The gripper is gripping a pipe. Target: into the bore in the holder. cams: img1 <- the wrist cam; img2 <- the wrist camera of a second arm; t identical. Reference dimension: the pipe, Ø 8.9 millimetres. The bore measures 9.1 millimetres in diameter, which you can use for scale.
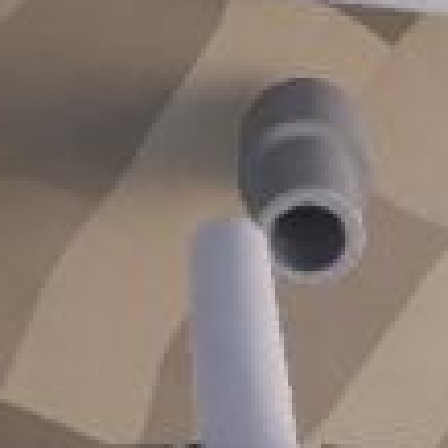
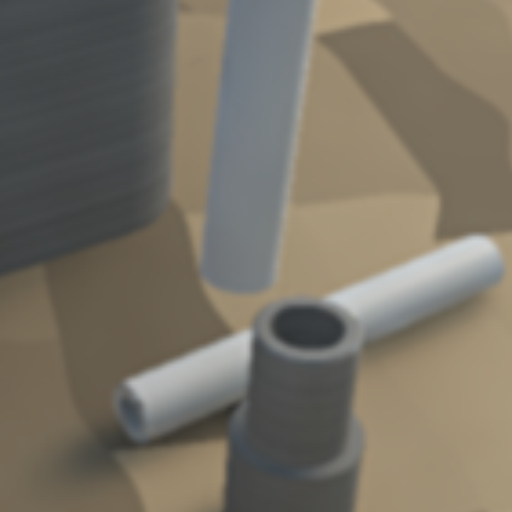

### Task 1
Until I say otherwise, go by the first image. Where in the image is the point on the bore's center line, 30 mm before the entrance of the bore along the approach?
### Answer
[313, 369]
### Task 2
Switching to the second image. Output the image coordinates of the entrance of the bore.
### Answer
[307, 327]
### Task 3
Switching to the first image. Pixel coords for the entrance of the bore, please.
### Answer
[308, 238]
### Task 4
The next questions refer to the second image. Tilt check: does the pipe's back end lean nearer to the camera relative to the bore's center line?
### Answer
No
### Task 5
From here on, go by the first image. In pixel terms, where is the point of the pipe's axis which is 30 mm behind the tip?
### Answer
[241, 394]
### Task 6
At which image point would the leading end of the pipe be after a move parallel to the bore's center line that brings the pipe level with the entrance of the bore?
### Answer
[230, 213]
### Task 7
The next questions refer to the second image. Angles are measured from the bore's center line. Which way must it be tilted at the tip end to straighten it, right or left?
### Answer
right
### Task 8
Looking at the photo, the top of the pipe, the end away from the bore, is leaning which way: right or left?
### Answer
right
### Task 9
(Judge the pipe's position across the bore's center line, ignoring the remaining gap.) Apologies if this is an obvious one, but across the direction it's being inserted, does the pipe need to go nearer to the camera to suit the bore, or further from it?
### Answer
further
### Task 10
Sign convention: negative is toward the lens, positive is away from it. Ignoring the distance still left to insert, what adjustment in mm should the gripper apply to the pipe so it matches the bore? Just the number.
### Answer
4.5
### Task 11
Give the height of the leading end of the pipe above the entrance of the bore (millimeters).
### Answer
10.2 mm
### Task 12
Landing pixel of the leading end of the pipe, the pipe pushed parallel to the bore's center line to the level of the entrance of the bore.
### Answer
[233, 343]
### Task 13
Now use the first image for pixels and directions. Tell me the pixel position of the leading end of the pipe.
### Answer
[227, 252]
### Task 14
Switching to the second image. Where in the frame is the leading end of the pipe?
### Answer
[238, 272]
